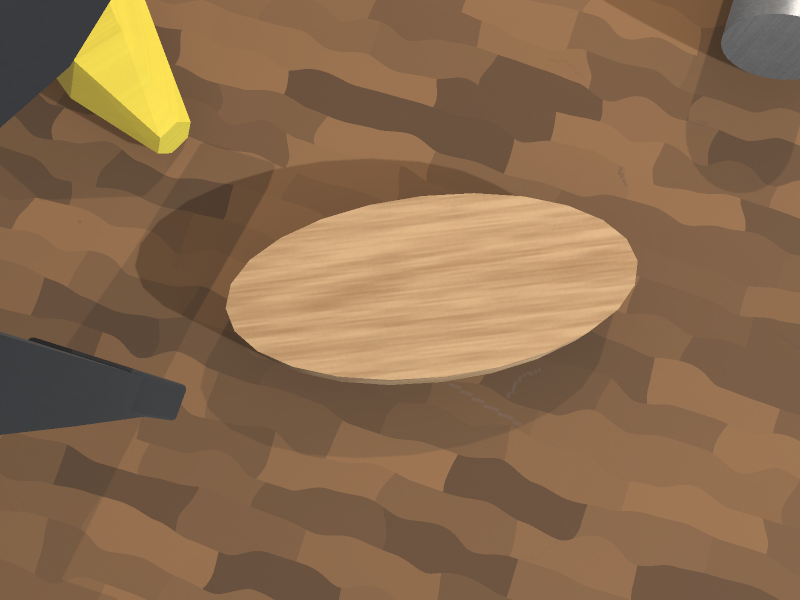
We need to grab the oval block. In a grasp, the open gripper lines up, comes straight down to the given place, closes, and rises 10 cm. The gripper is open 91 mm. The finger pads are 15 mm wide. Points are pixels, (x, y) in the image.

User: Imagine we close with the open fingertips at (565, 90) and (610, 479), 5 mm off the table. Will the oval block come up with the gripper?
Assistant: Yes
